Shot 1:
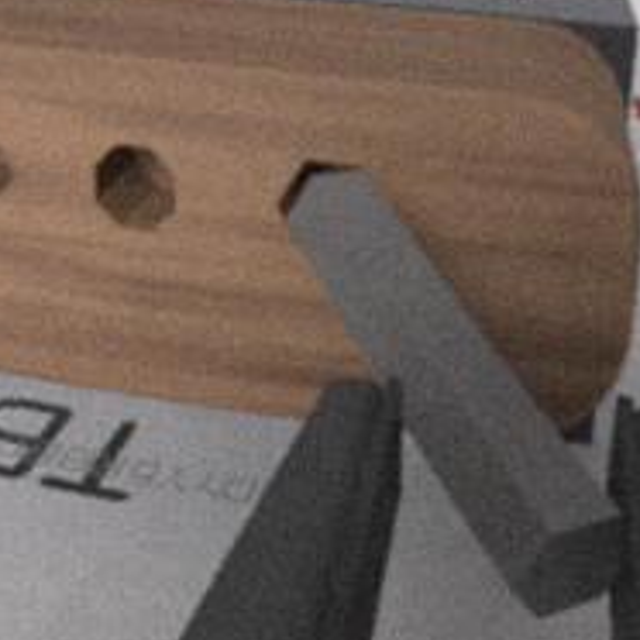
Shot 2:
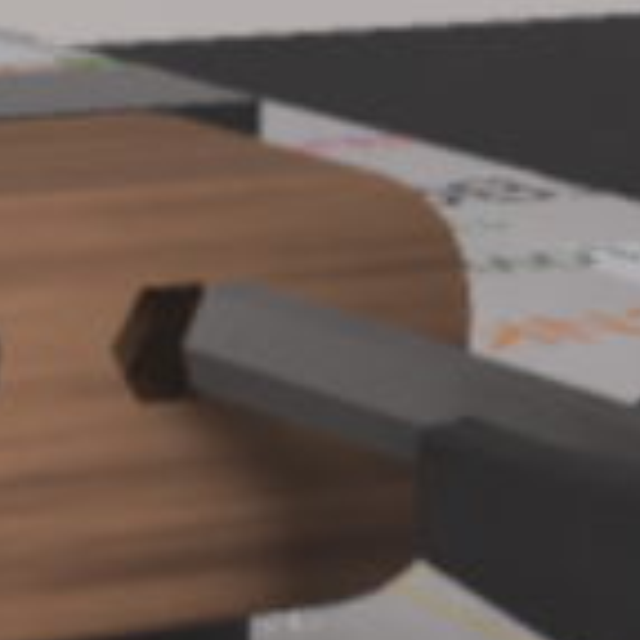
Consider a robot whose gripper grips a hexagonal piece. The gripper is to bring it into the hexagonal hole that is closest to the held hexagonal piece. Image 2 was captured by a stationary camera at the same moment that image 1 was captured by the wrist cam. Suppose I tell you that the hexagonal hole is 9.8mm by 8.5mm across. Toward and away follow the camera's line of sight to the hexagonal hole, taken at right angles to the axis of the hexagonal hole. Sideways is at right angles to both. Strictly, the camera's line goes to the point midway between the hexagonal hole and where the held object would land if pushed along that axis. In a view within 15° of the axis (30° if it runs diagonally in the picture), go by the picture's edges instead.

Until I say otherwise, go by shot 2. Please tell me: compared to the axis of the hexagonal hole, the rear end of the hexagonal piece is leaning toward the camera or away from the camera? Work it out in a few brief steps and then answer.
If it were straight, the hexagonal piece would be seen about 33° from end-on
It's seen about 64° from end-on
Its rear end leans 64 - 33 = 31° away from the camera, so its tip points toward the camera
Answer: Away

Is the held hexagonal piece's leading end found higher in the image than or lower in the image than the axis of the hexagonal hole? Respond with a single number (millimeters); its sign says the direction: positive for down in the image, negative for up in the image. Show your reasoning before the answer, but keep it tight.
Tip at [213, 332], hexagonal hole at [170, 343]
Gap along the axis ≈ 4.2 mm
Pushed straight in, it lands at [183, 321]
Its miss has a component of 25.6 px up in the image
Scale that way ≈ 14.21 px/mm
Offset = 25.6 / 14.21 = 1.8 mm
Answer: -1.8
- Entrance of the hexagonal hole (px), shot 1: [332, 211]
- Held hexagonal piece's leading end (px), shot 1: [335, 213]
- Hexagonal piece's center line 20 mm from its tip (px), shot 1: [437, 369]
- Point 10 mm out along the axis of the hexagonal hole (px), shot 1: [307, 258]
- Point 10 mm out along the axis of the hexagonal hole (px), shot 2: [243, 371]
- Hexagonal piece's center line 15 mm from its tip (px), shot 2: [404, 395]
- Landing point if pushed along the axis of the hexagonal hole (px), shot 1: [345, 195]

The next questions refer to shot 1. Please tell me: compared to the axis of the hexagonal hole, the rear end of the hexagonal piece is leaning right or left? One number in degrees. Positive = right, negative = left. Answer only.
32
